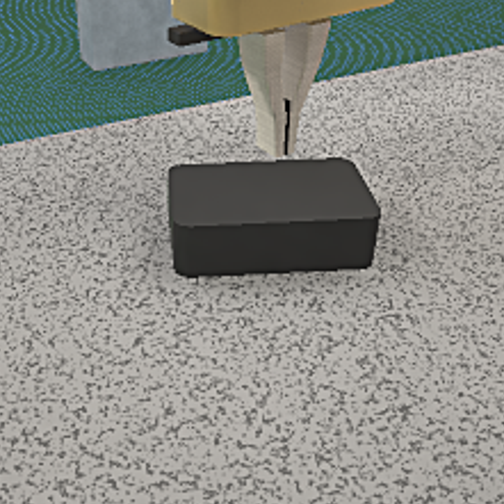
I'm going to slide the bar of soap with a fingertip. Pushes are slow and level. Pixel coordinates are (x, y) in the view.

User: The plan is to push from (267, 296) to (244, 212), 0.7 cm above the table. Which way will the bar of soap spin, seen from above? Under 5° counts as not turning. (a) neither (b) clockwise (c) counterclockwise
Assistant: b
